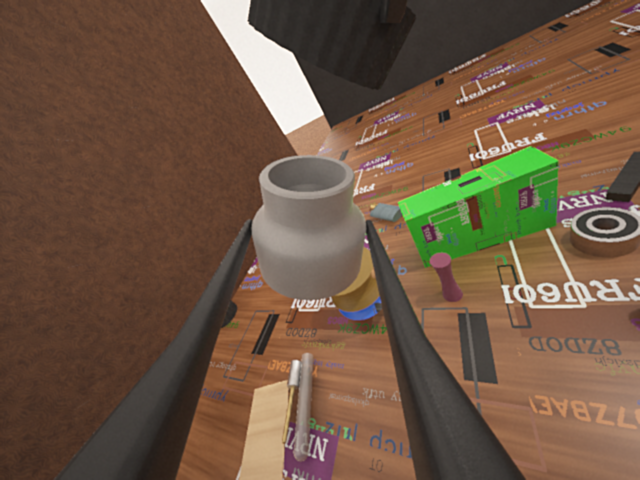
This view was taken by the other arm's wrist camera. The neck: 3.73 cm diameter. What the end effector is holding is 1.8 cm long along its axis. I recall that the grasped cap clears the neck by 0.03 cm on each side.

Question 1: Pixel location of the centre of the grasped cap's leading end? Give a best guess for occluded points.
(319, 55)
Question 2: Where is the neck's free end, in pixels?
(307, 172)
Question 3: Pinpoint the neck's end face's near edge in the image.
(306, 195)
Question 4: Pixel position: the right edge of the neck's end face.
(352, 172)
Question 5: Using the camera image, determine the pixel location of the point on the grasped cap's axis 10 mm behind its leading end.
(332, 14)
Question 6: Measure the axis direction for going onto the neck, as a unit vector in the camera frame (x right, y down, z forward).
[0.00, 0.77, 0.64]
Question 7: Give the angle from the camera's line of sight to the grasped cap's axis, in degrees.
84
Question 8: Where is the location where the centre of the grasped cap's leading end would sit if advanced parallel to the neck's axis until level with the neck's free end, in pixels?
(319, 168)
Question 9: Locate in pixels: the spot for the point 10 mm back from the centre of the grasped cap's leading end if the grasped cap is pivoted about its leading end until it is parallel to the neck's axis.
(318, 11)
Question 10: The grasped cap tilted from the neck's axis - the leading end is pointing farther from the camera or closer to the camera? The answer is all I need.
Farther
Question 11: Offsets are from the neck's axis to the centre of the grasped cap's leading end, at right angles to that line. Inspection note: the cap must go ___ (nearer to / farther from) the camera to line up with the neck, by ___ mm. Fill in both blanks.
Nearer to, 3.4 mm
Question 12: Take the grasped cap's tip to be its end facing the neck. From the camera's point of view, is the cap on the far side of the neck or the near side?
The far side
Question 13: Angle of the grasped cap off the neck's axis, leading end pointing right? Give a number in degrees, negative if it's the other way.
-22
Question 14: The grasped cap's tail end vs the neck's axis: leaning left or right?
Right
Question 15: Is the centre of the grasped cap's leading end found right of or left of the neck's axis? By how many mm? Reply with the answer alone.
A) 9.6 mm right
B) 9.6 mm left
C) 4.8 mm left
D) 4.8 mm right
D
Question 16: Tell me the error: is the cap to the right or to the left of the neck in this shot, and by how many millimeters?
To the right, 4.8 millimeters
